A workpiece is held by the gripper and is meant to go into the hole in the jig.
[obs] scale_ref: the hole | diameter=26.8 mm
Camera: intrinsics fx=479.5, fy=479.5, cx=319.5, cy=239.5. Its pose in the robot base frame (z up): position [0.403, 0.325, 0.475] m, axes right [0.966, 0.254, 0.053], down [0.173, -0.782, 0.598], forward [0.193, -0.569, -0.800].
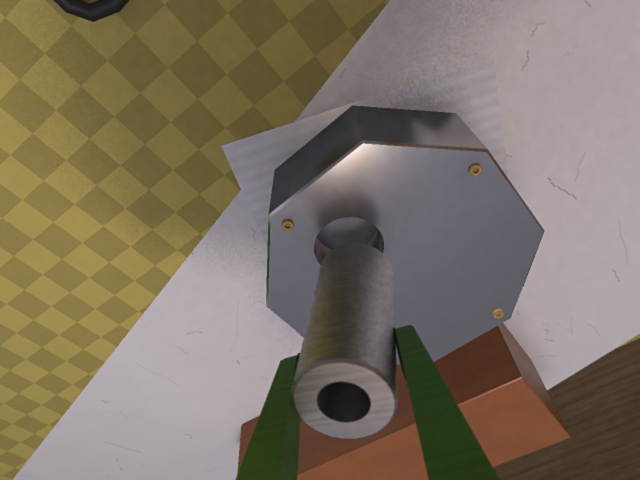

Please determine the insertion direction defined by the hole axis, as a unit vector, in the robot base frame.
[0.05, -0.08, -1.00]
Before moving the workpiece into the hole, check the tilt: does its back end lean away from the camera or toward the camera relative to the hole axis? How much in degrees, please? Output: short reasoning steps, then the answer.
If it were straight, the workpiece would be seen about 37° from end-on
It's seen about 31° from end-on
Its back end leans 37 - 31 = 6° toward the camera, so its leading end points away from the camera
Final answer: toward, 6 degrees
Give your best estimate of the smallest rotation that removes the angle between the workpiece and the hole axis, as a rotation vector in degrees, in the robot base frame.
[3, 9, -1]
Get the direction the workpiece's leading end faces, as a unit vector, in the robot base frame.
[0.21, -0.13, -0.97]
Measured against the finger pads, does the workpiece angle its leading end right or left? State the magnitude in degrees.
right, 7 degrees
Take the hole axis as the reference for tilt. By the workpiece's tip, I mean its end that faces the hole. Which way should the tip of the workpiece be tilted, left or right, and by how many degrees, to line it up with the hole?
Left, 7 degrees
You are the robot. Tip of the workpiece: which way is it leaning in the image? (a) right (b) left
a
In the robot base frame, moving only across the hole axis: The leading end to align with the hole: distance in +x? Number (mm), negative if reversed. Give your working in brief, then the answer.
Move right ≈ -1.0 mm, along [0.92, 0.40, 0.01]
Move away from the camera ≈ 0.6 mm, along [0.40, -0.91, 0.09]
x: -1.0 × 0.92 + 0.6 × 0.4 = -0.7 mm
Final answer: -0.7
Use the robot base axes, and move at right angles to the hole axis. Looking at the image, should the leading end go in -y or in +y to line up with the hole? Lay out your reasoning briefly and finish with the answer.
Move right ≈ -1.0 mm, along [0.92, 0.40, 0.01]
Move away from the camera ≈ 0.6 mm, along [0.40, -0.91, 0.09]
y: -1.0 × 0.4 + 0.6 × -0.91 = -0.9 mm
Final answer: -y
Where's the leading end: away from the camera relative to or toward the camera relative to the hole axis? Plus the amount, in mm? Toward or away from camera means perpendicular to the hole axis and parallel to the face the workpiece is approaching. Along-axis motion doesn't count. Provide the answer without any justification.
toward, 0.6 mm
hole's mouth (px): [349, 247]
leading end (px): [355, 275]
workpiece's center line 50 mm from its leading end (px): [346, 376]
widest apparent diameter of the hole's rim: 70 px
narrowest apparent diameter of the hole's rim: 59 px
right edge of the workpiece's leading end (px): [392, 272]
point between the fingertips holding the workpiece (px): [348, 347]
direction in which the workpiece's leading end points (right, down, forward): [0.12, -0.44, 0.89]
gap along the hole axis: 18.9 mm
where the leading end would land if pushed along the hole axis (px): [351, 246]
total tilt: 10 degrees
